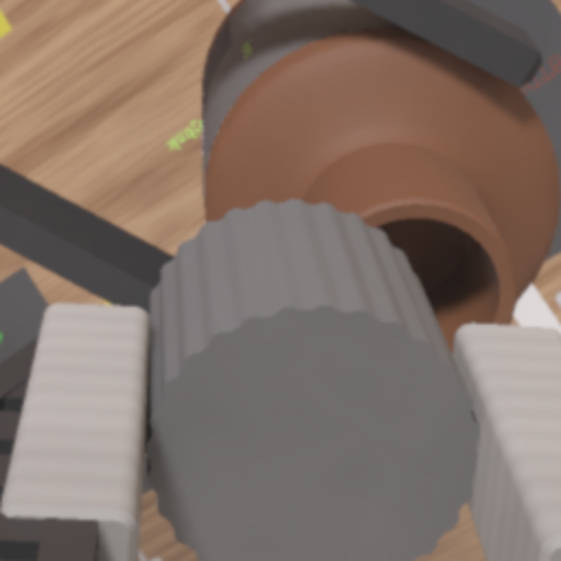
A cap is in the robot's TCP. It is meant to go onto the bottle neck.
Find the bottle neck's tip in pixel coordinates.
(413,295)

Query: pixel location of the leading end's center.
(285,328)

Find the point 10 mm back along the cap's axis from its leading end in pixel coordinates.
(298,389)

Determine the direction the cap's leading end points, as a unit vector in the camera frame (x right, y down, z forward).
[0.02, -0.26, 0.96]

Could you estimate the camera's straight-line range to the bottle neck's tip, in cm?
12.7 cm

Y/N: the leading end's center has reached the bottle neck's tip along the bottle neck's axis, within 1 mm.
no

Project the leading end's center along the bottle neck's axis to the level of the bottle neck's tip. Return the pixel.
(279,283)

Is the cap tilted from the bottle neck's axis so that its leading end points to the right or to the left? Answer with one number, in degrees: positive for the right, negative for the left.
-2

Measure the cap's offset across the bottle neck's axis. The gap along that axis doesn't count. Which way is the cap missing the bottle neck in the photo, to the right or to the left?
It's missing it to the left.

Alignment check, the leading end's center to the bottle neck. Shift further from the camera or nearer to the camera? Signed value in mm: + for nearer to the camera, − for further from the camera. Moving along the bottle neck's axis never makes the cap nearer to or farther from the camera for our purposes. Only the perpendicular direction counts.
-4.4

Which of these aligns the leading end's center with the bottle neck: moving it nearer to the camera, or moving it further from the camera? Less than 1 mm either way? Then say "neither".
further

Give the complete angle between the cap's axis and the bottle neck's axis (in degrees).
2
